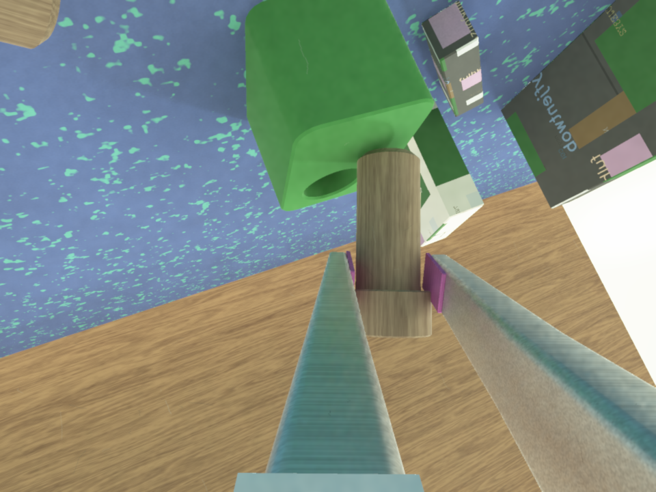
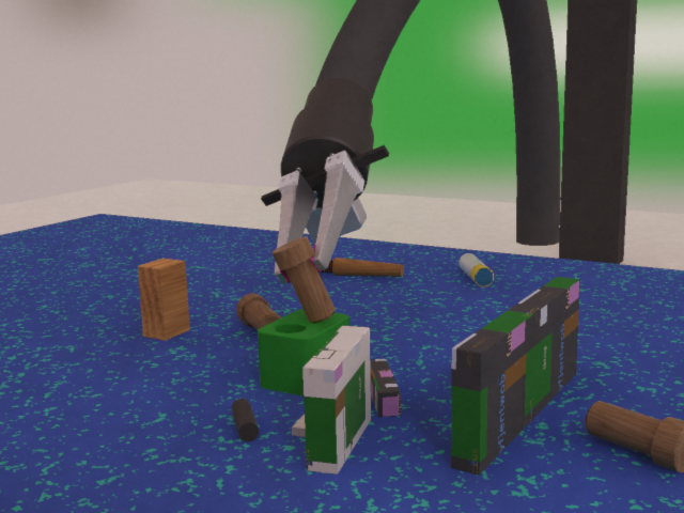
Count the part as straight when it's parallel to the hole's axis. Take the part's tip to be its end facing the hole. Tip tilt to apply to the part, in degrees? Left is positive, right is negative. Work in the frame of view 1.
+23°
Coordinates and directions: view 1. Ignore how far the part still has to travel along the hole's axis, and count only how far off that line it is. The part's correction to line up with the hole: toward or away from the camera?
Away
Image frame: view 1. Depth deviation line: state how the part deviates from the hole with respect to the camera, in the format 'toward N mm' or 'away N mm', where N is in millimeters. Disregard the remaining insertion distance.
toward 14.4 mm
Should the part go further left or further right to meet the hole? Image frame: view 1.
left
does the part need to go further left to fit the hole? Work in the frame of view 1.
yes
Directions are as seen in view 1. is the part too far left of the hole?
no
